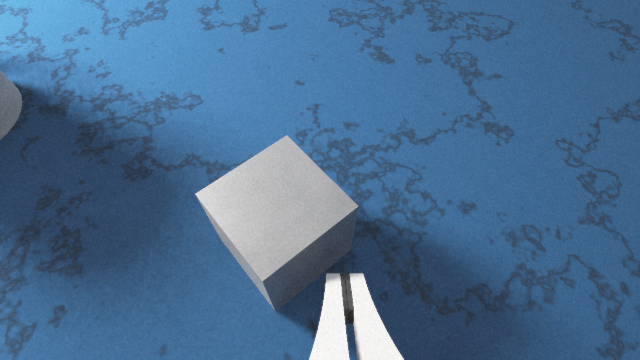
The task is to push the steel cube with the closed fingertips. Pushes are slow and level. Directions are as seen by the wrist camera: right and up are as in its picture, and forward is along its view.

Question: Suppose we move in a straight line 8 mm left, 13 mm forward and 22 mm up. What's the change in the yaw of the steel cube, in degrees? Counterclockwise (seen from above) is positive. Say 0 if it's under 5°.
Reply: 15

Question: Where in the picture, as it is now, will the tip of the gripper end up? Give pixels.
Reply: (324, 224)
